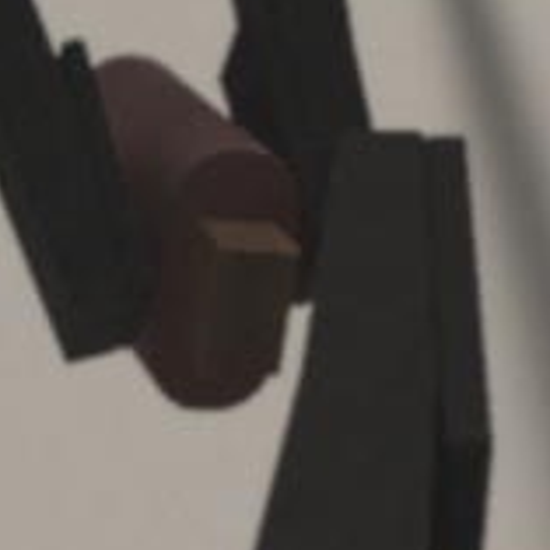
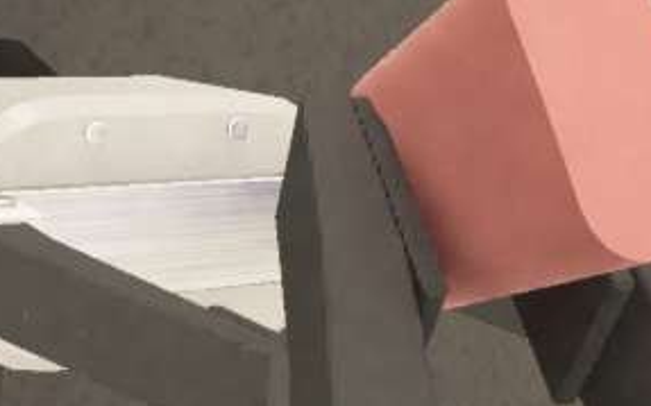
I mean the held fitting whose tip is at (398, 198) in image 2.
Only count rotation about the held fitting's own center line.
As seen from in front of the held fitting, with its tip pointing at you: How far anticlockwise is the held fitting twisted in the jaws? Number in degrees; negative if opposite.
-16.4
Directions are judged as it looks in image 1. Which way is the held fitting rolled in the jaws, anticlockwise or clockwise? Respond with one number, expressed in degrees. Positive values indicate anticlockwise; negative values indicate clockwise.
-16.4
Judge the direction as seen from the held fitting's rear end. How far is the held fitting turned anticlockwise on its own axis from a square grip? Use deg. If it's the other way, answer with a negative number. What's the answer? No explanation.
16.4
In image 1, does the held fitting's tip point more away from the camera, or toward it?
Toward
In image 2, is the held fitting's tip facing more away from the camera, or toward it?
Away
